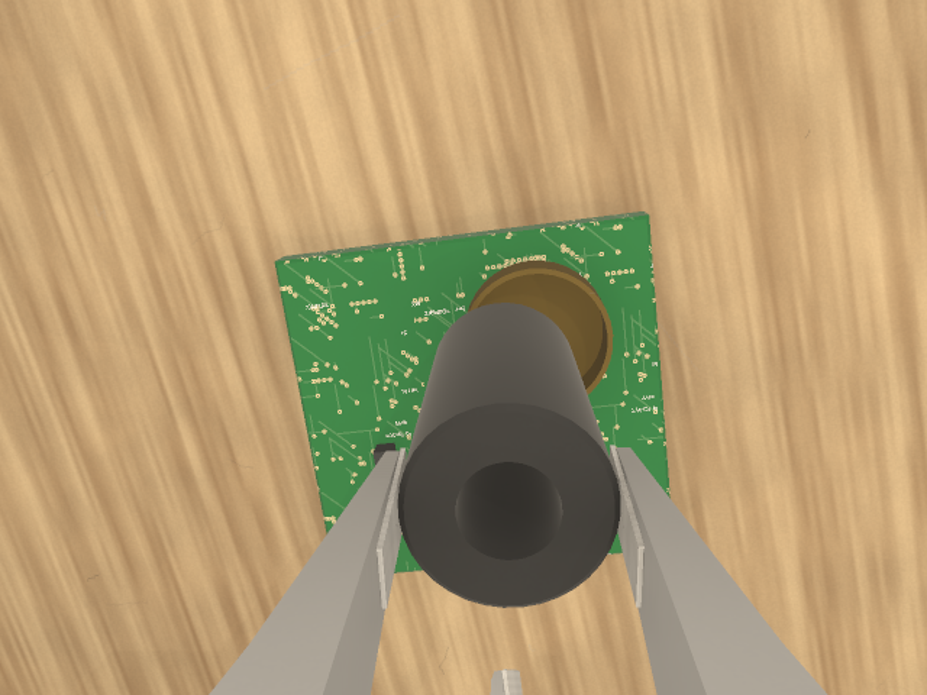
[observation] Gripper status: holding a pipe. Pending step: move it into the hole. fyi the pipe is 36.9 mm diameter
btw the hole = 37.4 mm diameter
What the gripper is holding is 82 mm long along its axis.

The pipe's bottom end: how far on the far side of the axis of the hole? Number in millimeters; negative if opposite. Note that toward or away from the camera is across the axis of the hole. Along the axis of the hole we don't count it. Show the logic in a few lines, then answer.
Tip at (503, 371), hole at (537, 342)
Gap along the axis ≈ 7.4 mm
Pushed straight in, it lands at (504, 364)
Its miss has a component of 20.5 px to the far side
Scale that way ≈ 3.59 px/mm
Offset = 20.5 / 3.59 = 5.7 mm
=> 5.7
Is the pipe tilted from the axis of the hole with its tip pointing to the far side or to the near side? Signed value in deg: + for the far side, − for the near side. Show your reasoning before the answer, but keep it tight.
If it were straight, the pipe would be seen about 17° from end-on
It's seen about 16° from end-on
Its tail end leans 17 - 16 = 1° to the near side, so its tip points to the far side
=> 1
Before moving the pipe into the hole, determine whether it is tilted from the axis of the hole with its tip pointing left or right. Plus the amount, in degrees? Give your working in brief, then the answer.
Tip at (503, 371)
50 mm back along its center line: (506, 441)
If it were straight, that would be at (500, 443)
The difference has a component of 5.9 px right
At about 4.96 px/mm, that's 5.9 / 4.96 = 1.2 mm
Its tail end leans asin(1.2 / 50) = 1° that way, so its tip points left
=> Left, 1°
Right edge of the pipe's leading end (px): (574, 370)
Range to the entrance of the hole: 21.9 cm
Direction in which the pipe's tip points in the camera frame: [0.04, -0.25, 0.97]
